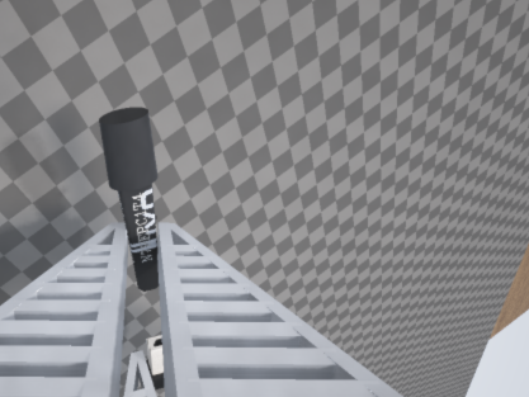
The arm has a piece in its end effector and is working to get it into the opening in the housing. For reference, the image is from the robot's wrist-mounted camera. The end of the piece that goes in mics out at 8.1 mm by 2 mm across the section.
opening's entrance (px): (164, 340)
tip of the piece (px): (149, 288)
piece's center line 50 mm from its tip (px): (130, 160)
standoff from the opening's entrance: 25 mm
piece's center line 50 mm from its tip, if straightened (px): (140, 148)
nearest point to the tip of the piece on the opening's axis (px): (162, 292)
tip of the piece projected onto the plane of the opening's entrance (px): (153, 337)

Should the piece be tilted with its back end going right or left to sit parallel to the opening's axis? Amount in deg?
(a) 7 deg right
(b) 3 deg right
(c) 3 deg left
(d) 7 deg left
b

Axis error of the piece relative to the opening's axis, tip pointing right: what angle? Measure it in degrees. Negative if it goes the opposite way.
3

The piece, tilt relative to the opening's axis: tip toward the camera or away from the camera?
away

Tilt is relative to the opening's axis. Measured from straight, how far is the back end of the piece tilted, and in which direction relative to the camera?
7°, toward the camera

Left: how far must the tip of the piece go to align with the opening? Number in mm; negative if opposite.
-4

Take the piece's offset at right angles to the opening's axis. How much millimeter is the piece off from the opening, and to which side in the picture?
4 mm to the left

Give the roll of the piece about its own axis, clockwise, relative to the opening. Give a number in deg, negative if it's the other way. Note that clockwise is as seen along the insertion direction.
1

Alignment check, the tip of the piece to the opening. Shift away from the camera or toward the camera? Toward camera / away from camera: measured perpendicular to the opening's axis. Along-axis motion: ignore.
toward

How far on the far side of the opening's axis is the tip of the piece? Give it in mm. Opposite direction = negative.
2
